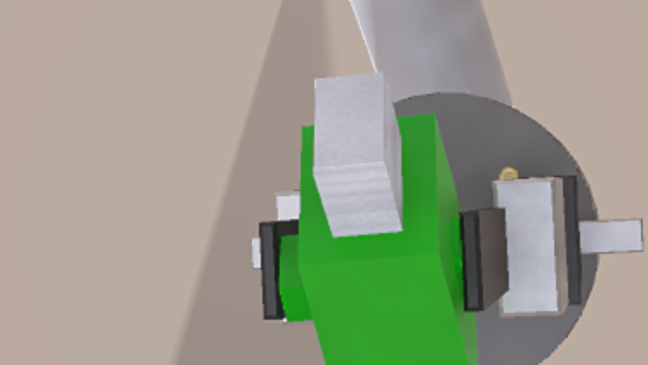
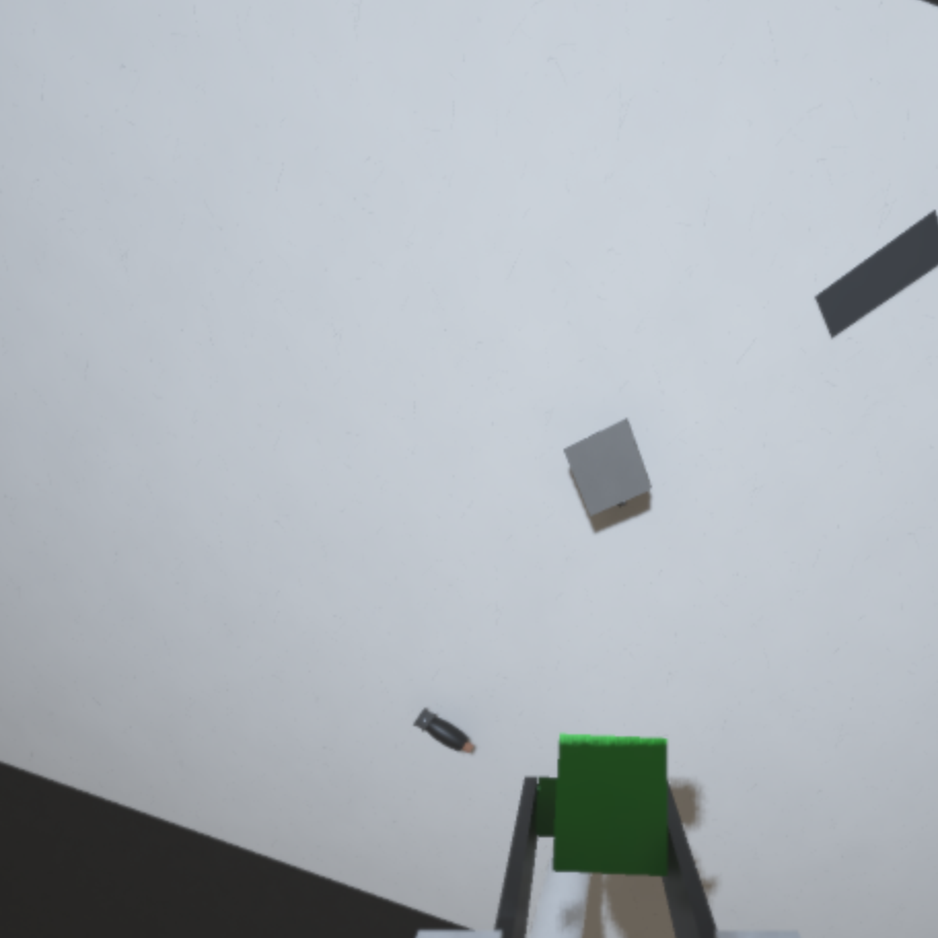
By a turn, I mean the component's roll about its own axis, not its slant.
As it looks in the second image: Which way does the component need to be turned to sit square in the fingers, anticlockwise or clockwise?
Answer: anticlockwise
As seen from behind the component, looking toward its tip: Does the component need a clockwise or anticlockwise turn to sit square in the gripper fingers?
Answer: anticlockwise
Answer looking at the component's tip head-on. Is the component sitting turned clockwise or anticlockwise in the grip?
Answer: anticlockwise
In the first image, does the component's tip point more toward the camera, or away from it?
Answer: toward
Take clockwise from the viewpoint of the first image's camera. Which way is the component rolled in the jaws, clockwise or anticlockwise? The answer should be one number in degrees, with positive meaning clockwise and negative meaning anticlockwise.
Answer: -2.4
